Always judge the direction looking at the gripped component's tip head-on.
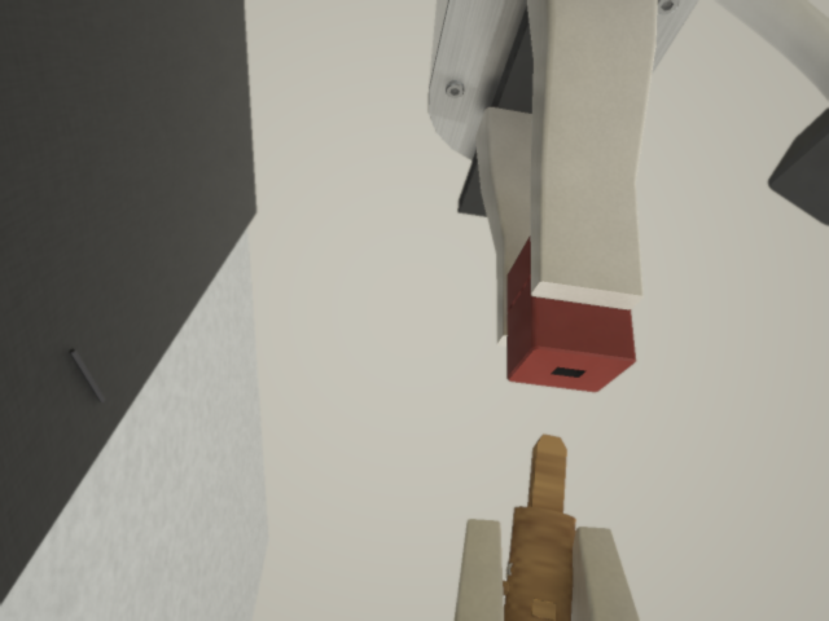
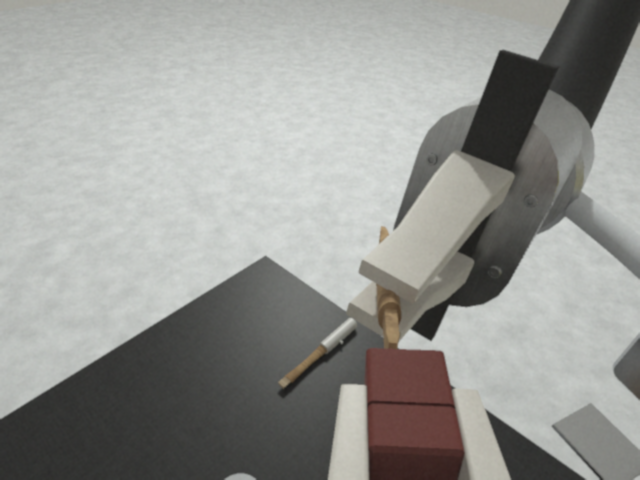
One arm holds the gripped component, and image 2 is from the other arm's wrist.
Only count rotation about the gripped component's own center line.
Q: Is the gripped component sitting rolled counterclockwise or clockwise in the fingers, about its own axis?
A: counterclockwise
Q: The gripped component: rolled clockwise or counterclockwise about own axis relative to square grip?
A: counterclockwise
